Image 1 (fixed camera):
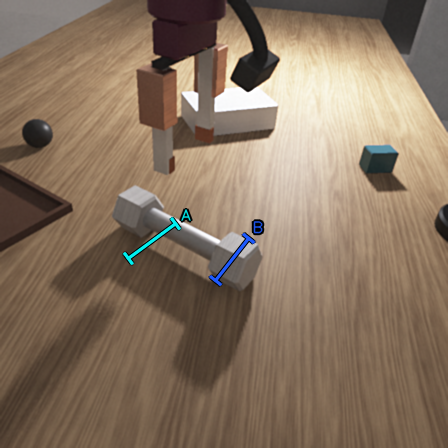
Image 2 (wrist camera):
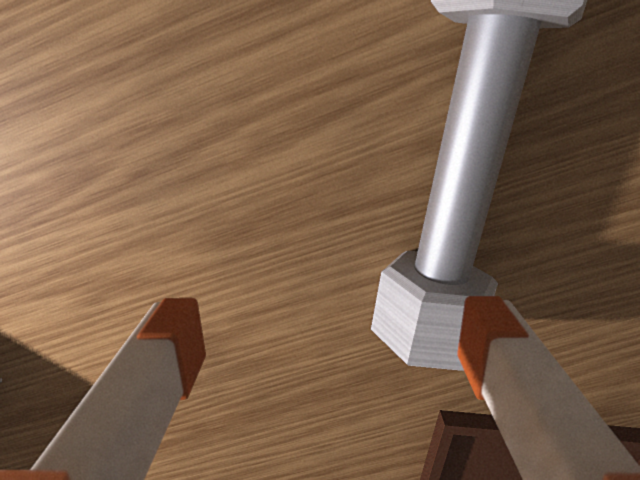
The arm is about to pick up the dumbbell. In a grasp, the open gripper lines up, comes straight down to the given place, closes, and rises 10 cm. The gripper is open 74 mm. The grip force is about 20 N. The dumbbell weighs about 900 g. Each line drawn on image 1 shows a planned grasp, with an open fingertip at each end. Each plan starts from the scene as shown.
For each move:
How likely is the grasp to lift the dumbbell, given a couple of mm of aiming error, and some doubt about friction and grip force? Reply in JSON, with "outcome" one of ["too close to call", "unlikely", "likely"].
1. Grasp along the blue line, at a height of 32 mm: {"outcome": "unlikely"}
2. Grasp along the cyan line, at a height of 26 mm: {"outcome": "unlikely"}
